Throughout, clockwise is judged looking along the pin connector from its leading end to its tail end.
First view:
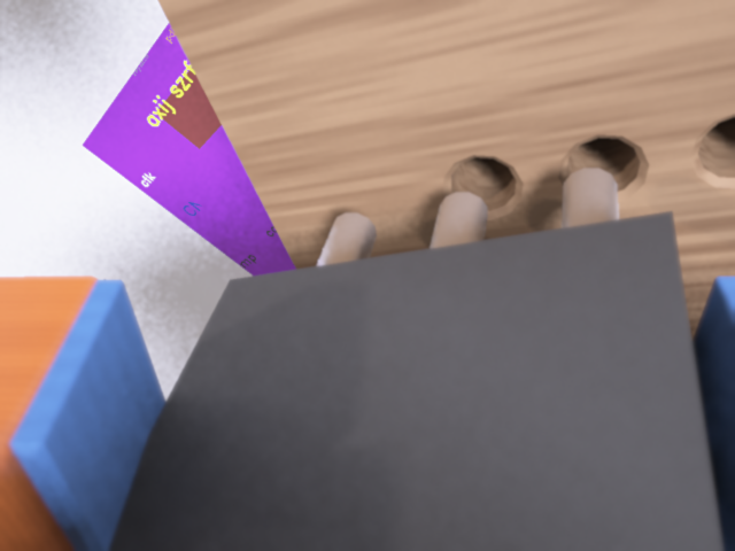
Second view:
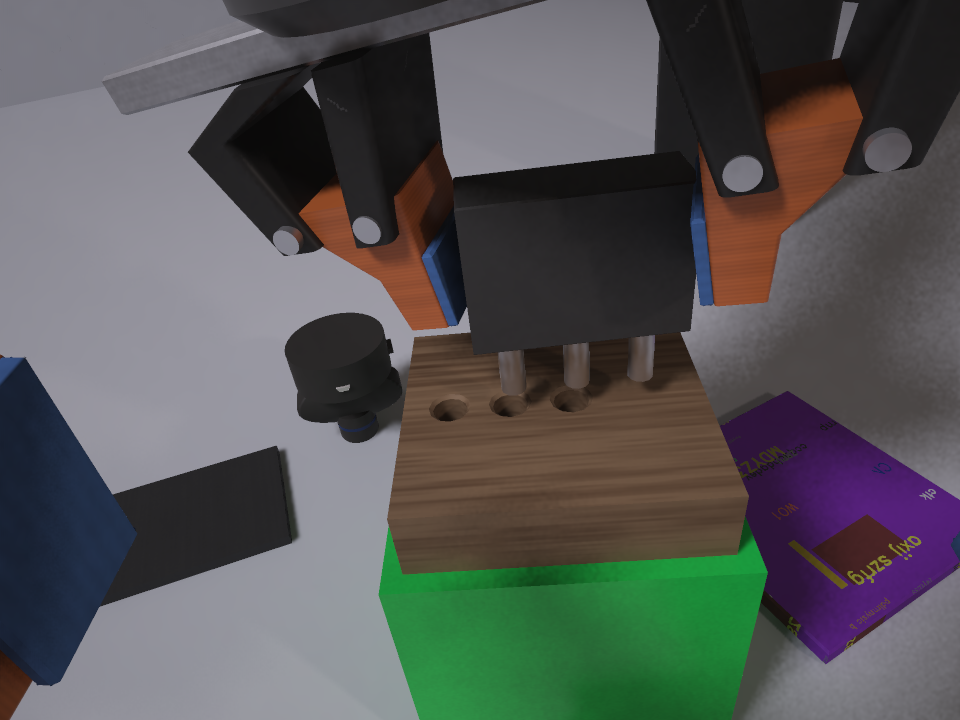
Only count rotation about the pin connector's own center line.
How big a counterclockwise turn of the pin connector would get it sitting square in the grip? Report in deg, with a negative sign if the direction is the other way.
19
